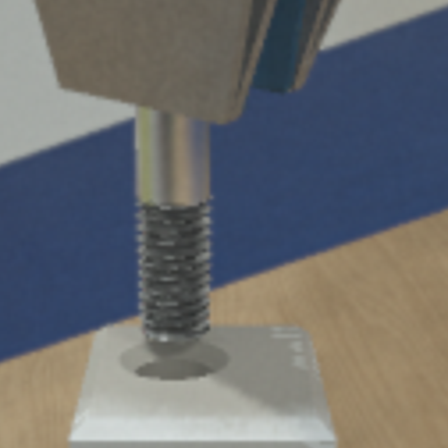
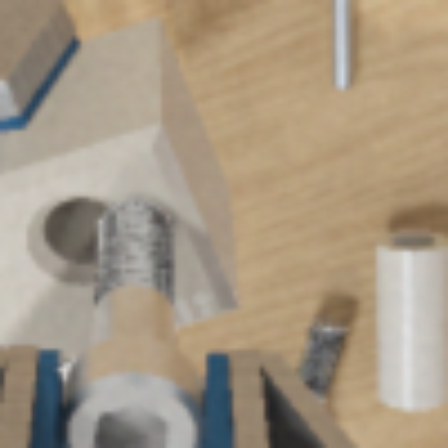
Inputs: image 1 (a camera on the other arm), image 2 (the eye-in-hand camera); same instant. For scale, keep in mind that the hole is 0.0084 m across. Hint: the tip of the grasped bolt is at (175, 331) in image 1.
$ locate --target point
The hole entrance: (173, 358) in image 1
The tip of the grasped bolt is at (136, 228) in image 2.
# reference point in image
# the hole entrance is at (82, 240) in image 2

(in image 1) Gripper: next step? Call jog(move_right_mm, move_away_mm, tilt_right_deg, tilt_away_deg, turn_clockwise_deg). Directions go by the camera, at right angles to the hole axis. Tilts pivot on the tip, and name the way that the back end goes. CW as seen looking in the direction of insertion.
jog(-0.2, -6.0, 0, 0, 0)
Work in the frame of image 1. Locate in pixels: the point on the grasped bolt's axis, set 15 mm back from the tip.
(173, 198)
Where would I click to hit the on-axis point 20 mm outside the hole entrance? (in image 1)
(172, 172)
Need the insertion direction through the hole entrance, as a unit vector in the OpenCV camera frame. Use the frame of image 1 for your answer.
[0.00, 0.93, 0.37]
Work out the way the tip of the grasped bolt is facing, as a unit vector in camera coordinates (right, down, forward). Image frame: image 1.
[0.00, 0.93, 0.38]
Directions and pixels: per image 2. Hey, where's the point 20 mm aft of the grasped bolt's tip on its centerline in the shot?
(133, 350)
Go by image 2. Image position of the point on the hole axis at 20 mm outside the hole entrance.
(74, 361)
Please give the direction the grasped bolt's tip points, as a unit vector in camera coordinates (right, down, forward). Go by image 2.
[0.01, -0.55, 0.83]
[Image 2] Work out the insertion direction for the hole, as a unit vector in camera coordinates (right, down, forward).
[0.01, -0.55, 0.83]
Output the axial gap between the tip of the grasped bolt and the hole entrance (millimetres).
1.0
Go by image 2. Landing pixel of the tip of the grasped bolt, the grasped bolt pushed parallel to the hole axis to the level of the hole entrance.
(136, 223)
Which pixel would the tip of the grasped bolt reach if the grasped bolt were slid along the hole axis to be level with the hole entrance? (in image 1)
(175, 339)
